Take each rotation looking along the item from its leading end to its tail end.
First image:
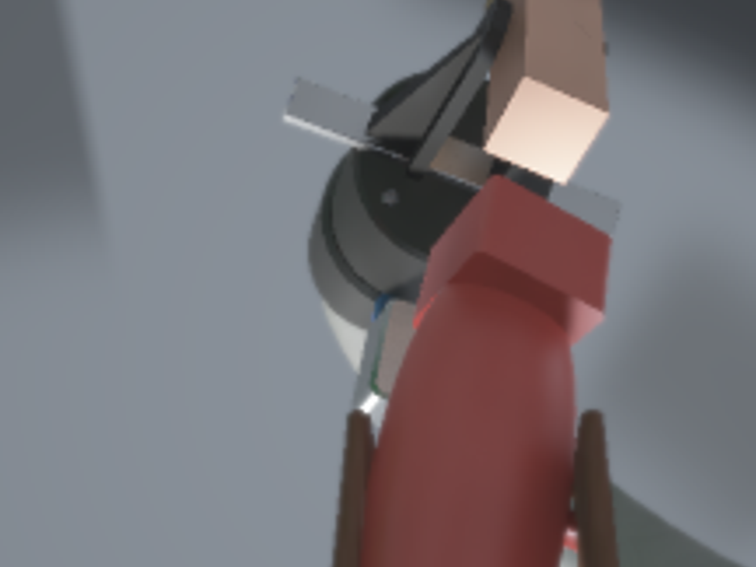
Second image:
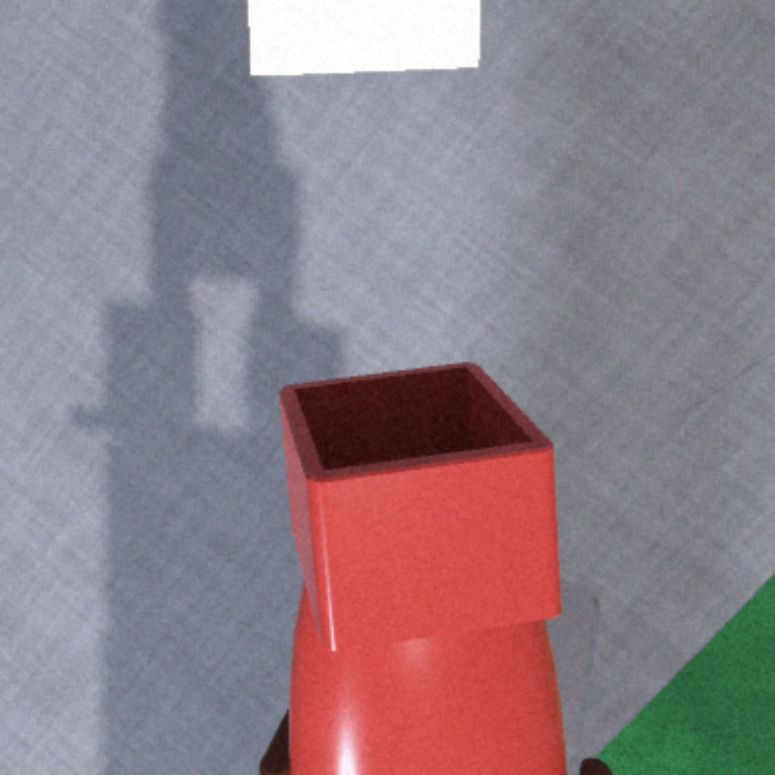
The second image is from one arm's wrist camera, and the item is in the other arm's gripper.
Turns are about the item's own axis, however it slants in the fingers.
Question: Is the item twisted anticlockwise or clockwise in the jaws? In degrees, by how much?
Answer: 29 degrees anticlockwise
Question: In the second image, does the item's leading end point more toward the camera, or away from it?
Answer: toward
